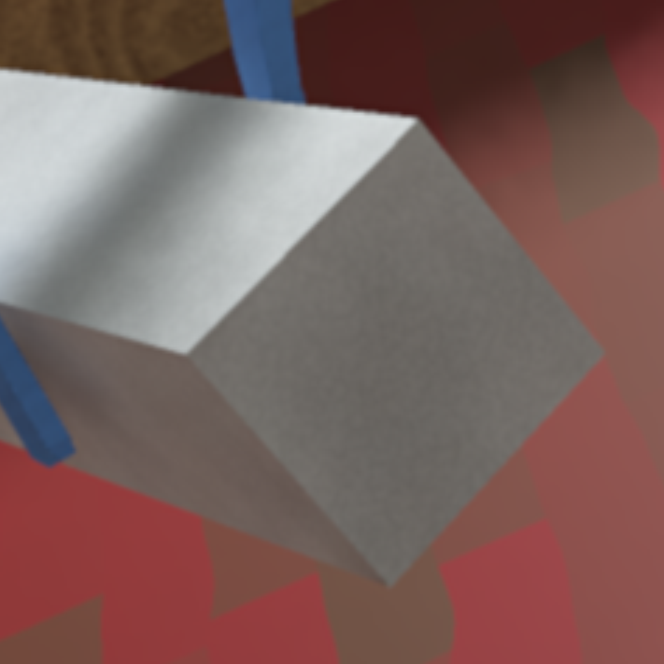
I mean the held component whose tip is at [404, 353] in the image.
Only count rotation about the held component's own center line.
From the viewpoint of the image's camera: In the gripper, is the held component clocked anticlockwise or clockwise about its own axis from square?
anticlockwise
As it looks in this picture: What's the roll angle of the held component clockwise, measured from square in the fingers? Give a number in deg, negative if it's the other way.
-16
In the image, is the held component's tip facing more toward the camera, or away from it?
toward
